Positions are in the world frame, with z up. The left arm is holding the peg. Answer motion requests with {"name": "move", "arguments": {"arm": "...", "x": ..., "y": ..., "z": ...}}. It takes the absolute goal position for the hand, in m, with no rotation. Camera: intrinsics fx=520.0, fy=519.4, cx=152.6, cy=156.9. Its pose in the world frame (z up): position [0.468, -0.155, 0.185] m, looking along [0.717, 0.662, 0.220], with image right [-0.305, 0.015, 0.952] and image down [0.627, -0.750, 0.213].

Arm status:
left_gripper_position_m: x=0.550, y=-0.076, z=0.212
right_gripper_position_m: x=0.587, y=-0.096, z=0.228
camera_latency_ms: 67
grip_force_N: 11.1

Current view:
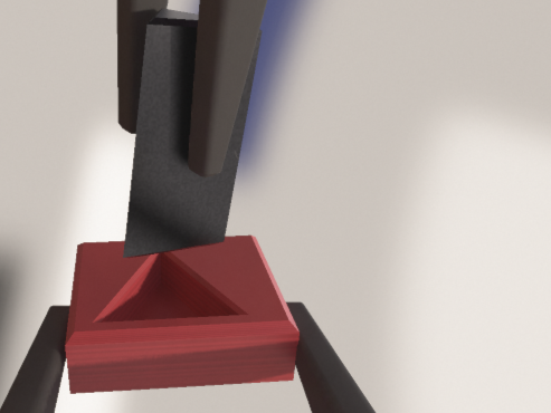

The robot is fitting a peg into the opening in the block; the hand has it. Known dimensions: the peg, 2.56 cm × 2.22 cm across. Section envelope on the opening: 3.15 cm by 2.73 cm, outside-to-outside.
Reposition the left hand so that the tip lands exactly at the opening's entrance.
{"name": "move", "arguments": {"arm": "left", "x": 0.560, "y": -0.084, "z": 0.217}}
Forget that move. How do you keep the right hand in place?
{"name": "move", "arguments": {"arm": "right", "x": 0.587, "y": -0.096, "z": 0.228}}
